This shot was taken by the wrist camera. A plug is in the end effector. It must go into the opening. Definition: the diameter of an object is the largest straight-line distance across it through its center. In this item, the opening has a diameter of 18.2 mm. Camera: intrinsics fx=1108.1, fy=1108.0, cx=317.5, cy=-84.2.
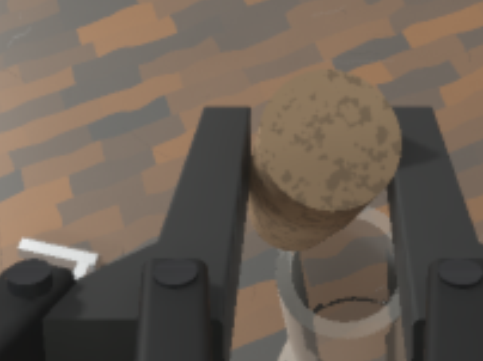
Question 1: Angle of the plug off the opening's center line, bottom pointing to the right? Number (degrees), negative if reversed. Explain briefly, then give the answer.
Bottom at [292, 205]
30 mm back along its center line: [322, 152]
If it were straight, that would be at [274, 101]
The difference has a component of 40.6 px to the right
At about 7.49 px/mm, that's 40.6 / 7.49 = 5.4 mm
Its top leans asin(5.4 / 30) = 10° that way, so its bottom points to the left
Answer: -10
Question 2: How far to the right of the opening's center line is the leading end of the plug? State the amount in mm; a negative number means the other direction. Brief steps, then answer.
Bottom at [292, 205], opening at [345, 268]
Gap along the axis ≈ 18.3 mm
Pushed straight in, it lands at [301, 256]
Its miss has a component of 41.9 px to the left
Scale that way ≈ 5.99 px/mm
Offset = 41.9 / 5.99 = 7.0 mm
Answer: -7.0
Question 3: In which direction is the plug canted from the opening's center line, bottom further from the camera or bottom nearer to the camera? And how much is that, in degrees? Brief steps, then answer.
Bottom at [292, 205]
30 mm back along its center line: [322, 152]
If it were straight, that would be at [274, 101]
The difference has a component of 51.1 px nearer to the camera
At about 6.5 px/mm, that's 51.1 / 6.5 = 7.9 mm
Its top leans asin(7.9 / 30) = 15° that way, so its bottom points further from the camera
Answer: 15 degrees further
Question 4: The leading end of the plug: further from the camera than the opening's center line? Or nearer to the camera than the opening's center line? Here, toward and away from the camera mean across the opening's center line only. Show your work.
Bottom at [292, 205], opening at [345, 268]
Gap along the axis ≈ 18.3 mm
Pushed straight in, it lands at [301, 256]
Its miss has a component of 17.9 px further from the camera
Scale that way ≈ 5.7 px/mm
Offset = 17.9 / 5.7 = 3.1 mm
Answer: further
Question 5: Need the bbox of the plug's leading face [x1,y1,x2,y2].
[248, 161, 336, 251]
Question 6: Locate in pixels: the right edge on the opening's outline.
[399, 259]
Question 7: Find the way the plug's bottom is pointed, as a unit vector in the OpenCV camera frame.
[-0.15, 0.46, 0.87]
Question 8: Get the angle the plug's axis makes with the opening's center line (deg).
19
